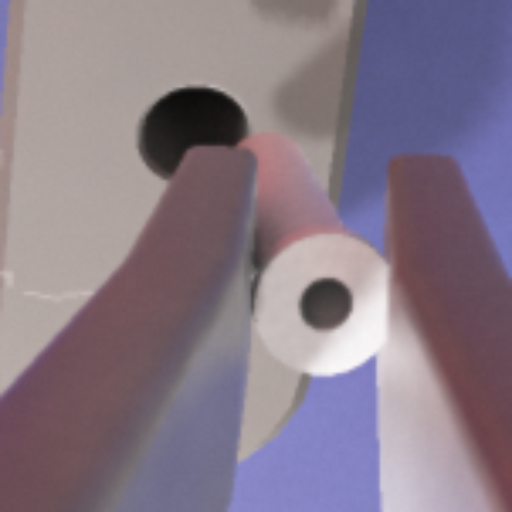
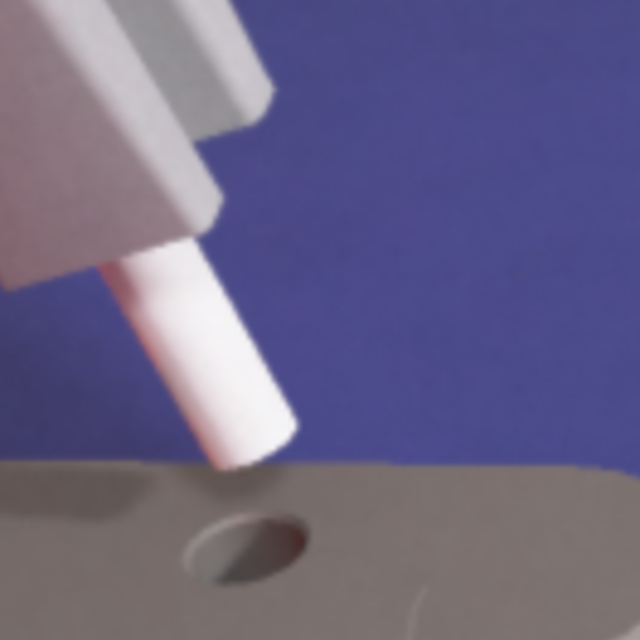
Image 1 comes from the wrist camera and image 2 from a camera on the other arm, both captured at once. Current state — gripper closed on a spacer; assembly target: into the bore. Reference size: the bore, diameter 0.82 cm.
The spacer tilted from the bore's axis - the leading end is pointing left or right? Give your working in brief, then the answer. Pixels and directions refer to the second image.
Leading end at (253, 443)
10 mm back along its center line: (184, 321)
If it were straight, that would be at (219, 319)
The difference has a component of 33.8 px left
At about 14.79 px/mm, that's 33.8 / 14.79 = 2.3 mm
Its back end leans asin(2.3 / 10) = 13° that way, so its leading end points right
So: Right
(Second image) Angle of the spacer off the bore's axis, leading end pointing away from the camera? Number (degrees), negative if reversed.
-11
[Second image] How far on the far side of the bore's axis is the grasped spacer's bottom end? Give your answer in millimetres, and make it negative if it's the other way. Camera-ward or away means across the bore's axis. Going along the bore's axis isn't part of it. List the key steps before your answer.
The second image: leading end at (253, 443), bore at (246, 547)
The first image: leading end at (266, 174), bore at (196, 135)
Let g be the gap along the axis, d the offset away from the second image's camera, and s the offset to the right in the second image
s ≈ 2.5 mm
In the second image it looks 6.9 mm out along the axis: 0.85 g + 0.53 d = 6.9
In the first image it looks 5.2 mm across the axis (right is positive): 0.92 d + 0.38 s = 5.2
Solving: g = 5.2 mm, d = 4.6 mm
So: 4.6
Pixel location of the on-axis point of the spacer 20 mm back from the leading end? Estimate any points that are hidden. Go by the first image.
(300, 248)
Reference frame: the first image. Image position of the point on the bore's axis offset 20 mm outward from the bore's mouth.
(197, 280)
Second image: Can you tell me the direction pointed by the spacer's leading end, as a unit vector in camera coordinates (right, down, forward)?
[0.39, 0.78, 0.49]
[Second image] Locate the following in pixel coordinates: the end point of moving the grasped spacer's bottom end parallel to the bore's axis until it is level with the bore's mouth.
(271, 505)
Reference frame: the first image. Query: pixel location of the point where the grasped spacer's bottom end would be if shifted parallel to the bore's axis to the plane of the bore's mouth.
(263, 140)
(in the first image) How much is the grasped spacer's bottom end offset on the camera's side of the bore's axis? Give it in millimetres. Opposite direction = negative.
-0.7
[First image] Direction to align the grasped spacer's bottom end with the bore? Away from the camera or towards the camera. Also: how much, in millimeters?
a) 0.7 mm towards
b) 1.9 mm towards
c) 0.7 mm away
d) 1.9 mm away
a
